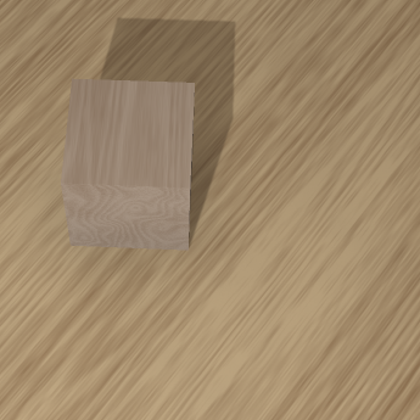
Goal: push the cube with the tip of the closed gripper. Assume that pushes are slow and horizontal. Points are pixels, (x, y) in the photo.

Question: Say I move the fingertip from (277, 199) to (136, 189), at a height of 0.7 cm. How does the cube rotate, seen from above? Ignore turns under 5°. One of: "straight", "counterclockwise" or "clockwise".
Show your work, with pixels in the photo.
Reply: In the photo, it goes mostly left.
The center of mass is at (131, 166). Projected to the push's height, it's at (132, 190).
The push's line passes through the center of mass.
Pushing left, through the center of mass, slides it with almost no turn.
Answer: straight
